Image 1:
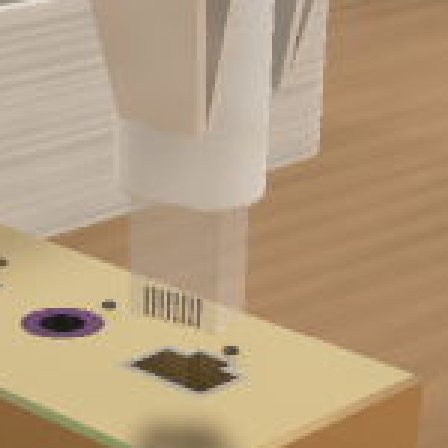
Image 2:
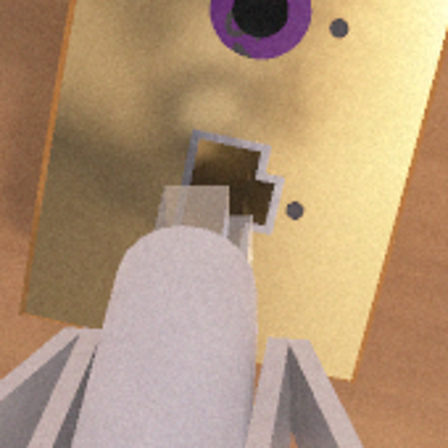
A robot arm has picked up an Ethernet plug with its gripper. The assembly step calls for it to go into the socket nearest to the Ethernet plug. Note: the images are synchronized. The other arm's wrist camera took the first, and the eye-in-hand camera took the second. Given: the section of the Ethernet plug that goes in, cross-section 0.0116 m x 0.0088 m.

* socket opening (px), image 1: (183, 371)
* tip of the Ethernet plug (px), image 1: (186, 315)
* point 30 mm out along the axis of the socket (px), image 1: (189, 122)
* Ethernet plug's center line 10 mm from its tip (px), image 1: (188, 233)
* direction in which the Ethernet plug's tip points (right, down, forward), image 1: [-0.03, 0.85, 0.53]
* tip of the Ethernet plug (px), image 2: (199, 236)
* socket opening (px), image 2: (219, 194)
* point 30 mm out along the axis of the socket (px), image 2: (200, 332)
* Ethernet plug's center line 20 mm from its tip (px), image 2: (183, 333)
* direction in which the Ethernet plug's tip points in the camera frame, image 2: [-0.05, -0.30, 0.95]
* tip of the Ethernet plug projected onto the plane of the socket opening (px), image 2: (204, 204)
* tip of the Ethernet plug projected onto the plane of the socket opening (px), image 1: (185, 378)
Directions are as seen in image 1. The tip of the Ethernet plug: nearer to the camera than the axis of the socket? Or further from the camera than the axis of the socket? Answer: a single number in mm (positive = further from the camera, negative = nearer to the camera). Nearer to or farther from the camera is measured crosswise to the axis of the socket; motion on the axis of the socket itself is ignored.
-2.1
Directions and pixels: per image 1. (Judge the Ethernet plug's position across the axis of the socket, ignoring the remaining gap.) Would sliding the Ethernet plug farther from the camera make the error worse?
No
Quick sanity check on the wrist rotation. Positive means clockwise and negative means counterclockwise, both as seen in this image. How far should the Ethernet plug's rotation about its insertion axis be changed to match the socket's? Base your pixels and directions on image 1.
13°
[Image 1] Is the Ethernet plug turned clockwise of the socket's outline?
No.
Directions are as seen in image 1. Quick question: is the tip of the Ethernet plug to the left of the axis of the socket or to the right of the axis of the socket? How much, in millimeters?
0.2 mm right
